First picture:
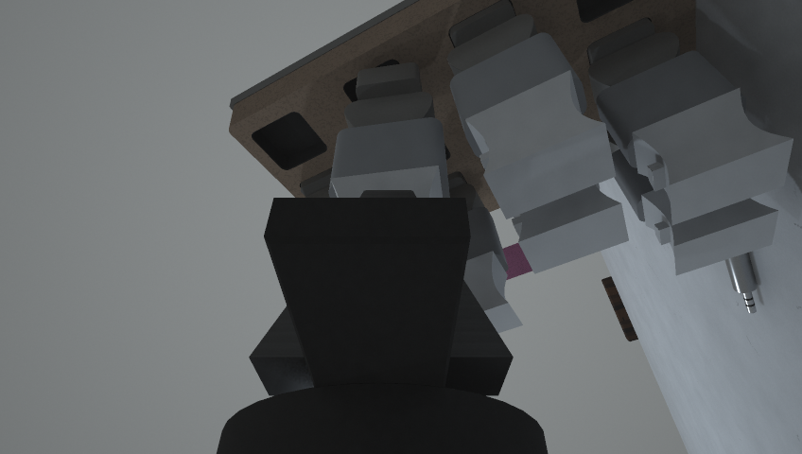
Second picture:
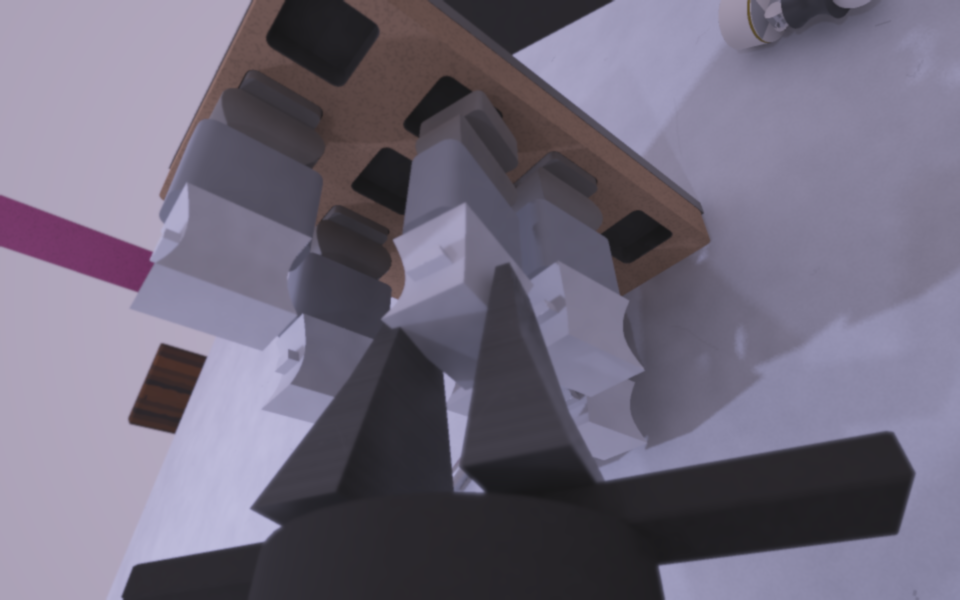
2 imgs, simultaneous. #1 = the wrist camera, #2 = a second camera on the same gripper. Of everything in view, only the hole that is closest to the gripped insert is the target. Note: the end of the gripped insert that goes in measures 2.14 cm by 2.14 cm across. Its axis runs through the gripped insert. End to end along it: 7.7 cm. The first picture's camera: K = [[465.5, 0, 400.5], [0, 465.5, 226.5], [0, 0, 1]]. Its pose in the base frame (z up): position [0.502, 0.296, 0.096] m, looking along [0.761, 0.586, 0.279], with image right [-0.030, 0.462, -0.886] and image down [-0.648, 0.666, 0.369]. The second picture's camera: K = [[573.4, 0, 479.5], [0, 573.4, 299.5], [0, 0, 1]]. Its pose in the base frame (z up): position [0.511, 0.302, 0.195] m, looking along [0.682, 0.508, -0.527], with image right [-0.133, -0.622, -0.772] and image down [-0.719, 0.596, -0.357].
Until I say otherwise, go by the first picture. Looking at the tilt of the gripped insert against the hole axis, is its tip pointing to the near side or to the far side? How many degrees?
Far side, 1°

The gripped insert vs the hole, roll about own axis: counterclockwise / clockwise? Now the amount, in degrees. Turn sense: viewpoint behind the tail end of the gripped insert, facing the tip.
Clockwise, 18°

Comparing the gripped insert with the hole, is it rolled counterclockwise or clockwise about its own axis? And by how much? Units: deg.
Clockwise, 18°

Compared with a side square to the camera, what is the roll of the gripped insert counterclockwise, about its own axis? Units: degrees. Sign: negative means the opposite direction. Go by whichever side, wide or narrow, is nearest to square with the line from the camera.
11

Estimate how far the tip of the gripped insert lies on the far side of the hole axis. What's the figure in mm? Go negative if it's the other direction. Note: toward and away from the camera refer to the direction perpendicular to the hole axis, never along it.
-3.3

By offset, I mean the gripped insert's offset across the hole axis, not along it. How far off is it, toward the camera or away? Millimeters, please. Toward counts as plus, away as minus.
+3.3 mm

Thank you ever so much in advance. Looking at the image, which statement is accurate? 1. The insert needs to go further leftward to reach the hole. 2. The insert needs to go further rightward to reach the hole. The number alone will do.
1

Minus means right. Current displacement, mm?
-3.7 mm

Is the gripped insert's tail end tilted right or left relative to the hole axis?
Left

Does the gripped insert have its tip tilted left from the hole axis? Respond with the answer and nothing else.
No

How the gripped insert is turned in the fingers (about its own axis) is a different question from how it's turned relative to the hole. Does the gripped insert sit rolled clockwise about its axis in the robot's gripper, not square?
No
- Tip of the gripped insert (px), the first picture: (392, 91)
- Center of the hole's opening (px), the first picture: (382, 95)
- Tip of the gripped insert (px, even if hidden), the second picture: (469, 133)
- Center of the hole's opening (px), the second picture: (452, 120)
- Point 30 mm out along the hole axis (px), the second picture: (453, 192)
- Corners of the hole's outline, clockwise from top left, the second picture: (445, 73), (505, 115), (459, 161), (400, 126)
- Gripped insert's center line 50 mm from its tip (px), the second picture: (466, 251)
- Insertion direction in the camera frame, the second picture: [-0.03, -0.81, 0.59]
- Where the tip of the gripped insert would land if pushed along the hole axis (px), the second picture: (469, 125)
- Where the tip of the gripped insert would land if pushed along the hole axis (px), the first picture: (391, 85)

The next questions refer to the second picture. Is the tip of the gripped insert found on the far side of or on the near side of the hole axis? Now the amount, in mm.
Far side, 1.5 mm

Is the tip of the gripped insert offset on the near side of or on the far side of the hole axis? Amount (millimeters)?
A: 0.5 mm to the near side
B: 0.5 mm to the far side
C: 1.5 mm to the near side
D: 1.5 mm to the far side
D

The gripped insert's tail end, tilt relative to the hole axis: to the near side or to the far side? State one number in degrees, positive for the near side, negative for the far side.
6
